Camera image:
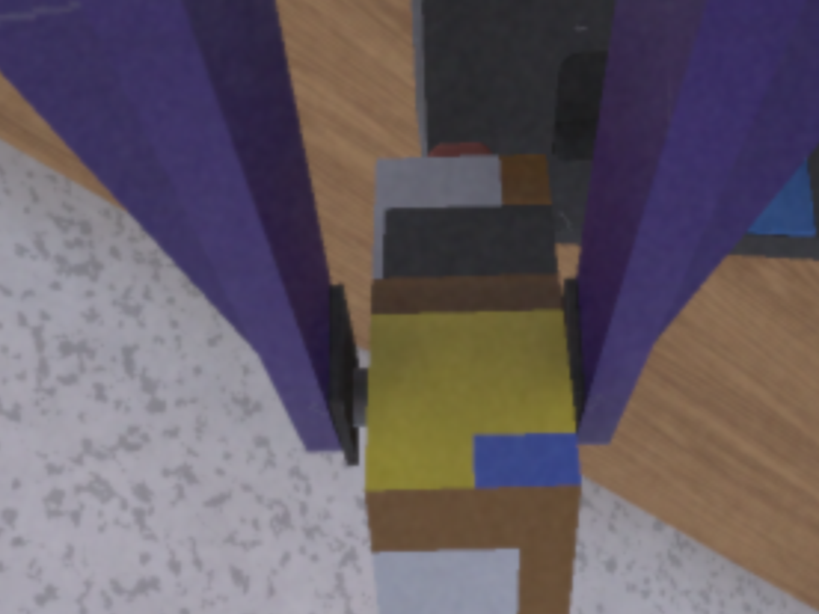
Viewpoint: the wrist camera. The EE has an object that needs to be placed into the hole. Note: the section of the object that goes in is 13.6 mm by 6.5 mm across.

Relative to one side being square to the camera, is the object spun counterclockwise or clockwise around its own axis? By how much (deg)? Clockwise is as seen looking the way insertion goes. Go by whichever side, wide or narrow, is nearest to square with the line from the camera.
Clockwise, 1 deg
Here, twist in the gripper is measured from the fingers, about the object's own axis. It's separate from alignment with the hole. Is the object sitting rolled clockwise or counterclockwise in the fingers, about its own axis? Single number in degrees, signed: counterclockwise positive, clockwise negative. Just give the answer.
0
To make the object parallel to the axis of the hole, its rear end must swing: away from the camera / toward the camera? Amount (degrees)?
Away, 10 deg
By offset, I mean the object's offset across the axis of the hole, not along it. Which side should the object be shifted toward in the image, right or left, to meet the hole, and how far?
Right, 15 mm
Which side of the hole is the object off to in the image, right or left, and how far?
Left, 15 mm
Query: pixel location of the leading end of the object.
[461, 190]
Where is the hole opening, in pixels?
[593, 108]
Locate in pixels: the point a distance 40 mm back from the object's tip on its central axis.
[472, 516]
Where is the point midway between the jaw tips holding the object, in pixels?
[457, 410]
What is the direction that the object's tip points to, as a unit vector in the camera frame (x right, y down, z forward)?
[-0.02, -0.75, 0.66]
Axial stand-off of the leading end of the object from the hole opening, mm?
9 mm
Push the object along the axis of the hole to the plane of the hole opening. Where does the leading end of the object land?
[451, 123]
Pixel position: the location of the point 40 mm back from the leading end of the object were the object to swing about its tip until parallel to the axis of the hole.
[514, 554]
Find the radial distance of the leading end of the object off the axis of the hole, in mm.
15 mm
